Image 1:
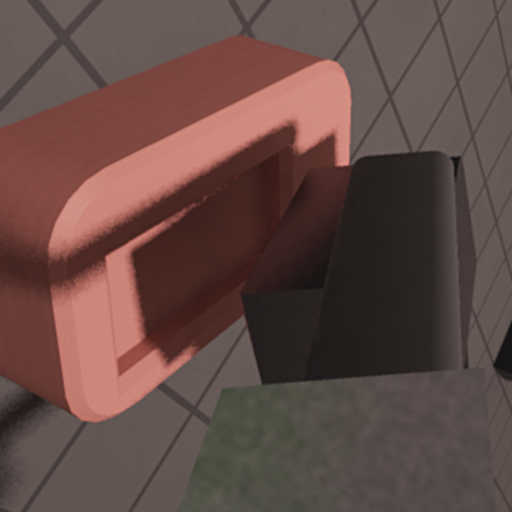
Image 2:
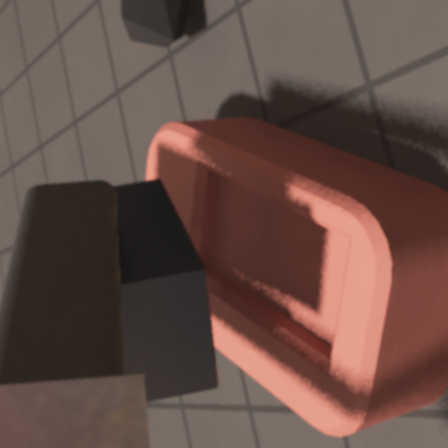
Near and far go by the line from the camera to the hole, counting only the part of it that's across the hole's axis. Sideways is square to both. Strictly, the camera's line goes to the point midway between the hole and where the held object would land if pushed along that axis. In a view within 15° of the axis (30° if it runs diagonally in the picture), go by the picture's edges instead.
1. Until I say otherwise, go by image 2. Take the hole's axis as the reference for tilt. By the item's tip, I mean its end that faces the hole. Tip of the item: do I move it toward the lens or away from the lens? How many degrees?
Away from the lens, 26°
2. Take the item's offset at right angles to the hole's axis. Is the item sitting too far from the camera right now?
Yes
